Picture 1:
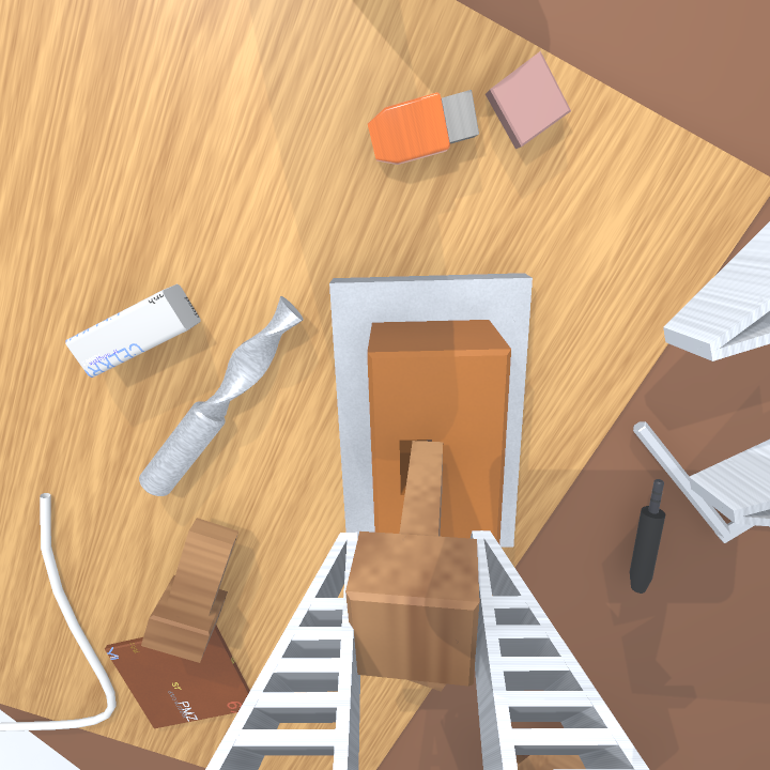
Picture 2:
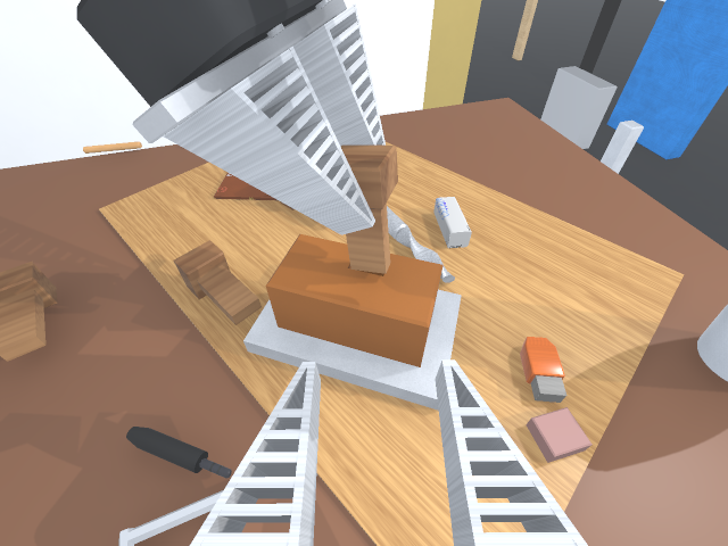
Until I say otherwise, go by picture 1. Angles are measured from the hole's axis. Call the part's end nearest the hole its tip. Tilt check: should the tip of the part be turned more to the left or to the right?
left
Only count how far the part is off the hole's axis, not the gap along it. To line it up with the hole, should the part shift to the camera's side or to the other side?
the other side
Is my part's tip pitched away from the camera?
No.
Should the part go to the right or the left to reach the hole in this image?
The left
